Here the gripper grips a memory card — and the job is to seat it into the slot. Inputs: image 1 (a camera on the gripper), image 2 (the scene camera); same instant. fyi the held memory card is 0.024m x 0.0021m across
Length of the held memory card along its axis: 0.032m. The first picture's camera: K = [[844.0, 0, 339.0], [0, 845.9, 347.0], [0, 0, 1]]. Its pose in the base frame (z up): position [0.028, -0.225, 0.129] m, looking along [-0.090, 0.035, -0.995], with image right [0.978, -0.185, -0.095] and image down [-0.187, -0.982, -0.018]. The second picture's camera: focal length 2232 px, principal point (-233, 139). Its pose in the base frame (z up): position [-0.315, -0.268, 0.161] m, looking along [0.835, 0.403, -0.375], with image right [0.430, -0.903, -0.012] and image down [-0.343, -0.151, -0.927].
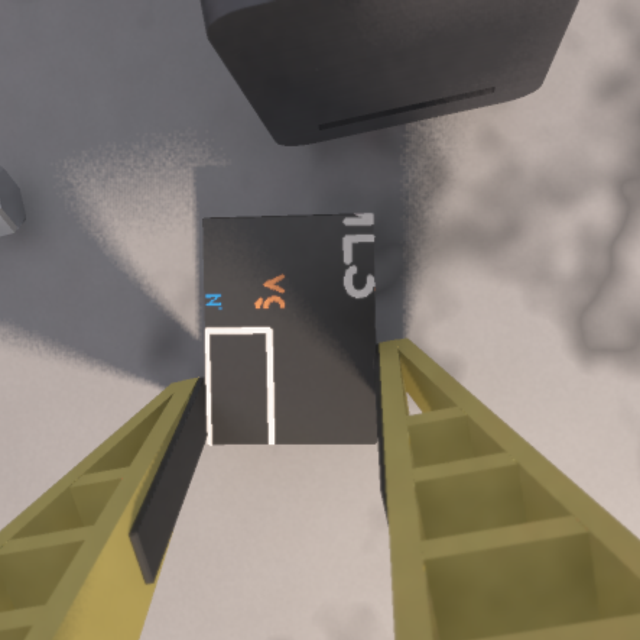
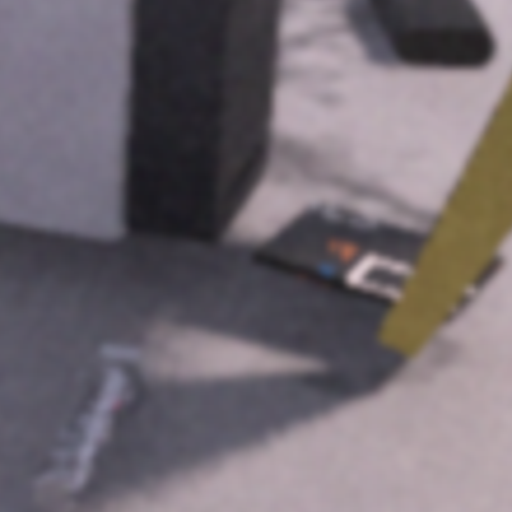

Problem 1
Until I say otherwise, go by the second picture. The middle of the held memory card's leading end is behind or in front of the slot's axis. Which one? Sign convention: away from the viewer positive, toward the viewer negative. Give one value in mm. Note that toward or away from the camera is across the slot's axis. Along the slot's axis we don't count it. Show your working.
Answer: The second picture: leading end at (282, 230), slot at (244, 172)
The first picture: leading end at (288, 216), slot at (405, 108)
Let g be the gap along the axis, d the offset away from the second picture's camera, and s the offset downward in the second picture
s ≈ 8.4 mm
In the second picture it looks 7.3 mm out along the axis: 0.98 g + 0.2 d = 7.3
In the first picture it looks -18.9 mm across the axis (right is positive): 0.9 d - 0.44 s = -18.9
Solving: g = 10.9 mm, d = -16.9 mm
Answer: -16.9

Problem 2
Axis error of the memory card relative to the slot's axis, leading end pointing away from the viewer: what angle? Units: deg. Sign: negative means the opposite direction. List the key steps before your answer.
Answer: If it were straight, the memory card would be seen about 79° from end-on
It's seen about 72° from end-on
Its rear end leans 79 - 72 = 7° toward the viewer, so its leading end points away from the viewer
Answer: 7

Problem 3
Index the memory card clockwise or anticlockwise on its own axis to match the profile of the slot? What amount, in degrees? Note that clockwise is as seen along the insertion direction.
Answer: 0°

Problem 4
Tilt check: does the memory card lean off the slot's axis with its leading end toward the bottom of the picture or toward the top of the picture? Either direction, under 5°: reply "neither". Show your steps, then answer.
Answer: Leading end at (282, 230)
30 mm back along its center line: (466, 285)
If it were straight, that would be at (476, 263)
The difference has a component of 23.6 px toward the bottom of the picture
At about 6.51 px/mm, that's 23.6 / 6.51 = 3.6 mm
Its rear end leans asin(3.6 / 30) = 7° that way, so its leading end points toward the top of the picture
Answer: up
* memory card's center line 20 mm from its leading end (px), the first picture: (291, 358)
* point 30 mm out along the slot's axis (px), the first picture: (447, 323)
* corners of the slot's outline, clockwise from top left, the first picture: (317, 125), (495, 86), (493, 92), (319, 130)
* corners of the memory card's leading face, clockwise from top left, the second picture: (252, 250), (313, 200), (311, 211), (250, 262)
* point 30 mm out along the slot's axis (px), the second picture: (426, 201)
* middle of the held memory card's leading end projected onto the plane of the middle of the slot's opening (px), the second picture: (215, 219)
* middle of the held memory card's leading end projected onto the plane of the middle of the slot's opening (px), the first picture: (273, 139)
